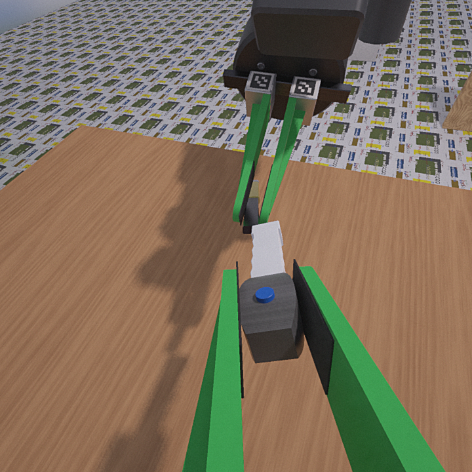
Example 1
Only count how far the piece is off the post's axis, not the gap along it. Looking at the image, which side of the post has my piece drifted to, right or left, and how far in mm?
Right, 8 mm
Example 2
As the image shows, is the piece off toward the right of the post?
Yes
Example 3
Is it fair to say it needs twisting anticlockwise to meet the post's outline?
No
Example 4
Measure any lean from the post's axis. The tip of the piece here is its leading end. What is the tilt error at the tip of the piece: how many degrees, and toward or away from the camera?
3.1° toward the camera
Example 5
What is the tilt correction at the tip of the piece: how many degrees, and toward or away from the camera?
3.1° away from the camera
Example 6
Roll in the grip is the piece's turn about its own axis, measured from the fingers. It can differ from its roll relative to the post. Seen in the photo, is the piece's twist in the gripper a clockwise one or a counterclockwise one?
It's a counterclockwise twist.
